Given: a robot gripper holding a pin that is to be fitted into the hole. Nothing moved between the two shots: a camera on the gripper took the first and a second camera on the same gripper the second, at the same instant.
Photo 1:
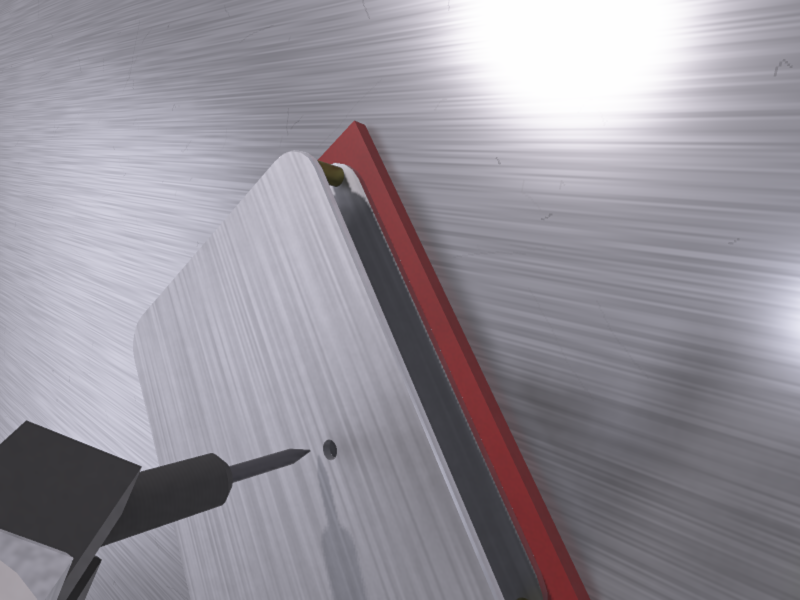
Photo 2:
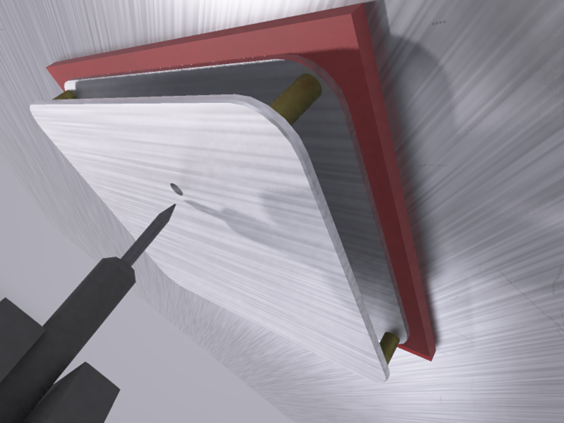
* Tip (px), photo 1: (309, 450)
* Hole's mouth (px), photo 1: (329, 449)
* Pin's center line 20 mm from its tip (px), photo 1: (222, 477)
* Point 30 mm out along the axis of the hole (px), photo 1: (198, 481)
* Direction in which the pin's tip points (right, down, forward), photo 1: [0.68, -0.04, 0.73]
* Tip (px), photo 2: (175, 204)
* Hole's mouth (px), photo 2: (176, 189)
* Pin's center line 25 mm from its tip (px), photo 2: (109, 282)
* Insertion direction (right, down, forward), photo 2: [0.56, -0.67, 0.48]
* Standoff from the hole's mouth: 1.9 mm
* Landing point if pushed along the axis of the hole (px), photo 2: (180, 199)
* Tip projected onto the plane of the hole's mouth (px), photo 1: (316, 449)

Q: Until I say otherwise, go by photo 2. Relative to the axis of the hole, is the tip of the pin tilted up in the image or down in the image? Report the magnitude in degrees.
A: 6° up

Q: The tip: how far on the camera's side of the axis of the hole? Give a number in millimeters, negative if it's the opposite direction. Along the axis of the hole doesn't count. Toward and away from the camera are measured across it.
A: -3.3

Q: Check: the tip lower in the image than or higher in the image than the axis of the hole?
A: Lower

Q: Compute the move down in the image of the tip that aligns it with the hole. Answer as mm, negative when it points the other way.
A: -2.5

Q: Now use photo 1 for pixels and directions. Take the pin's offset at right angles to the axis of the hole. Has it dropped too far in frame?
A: No

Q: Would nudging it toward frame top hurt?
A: Yes
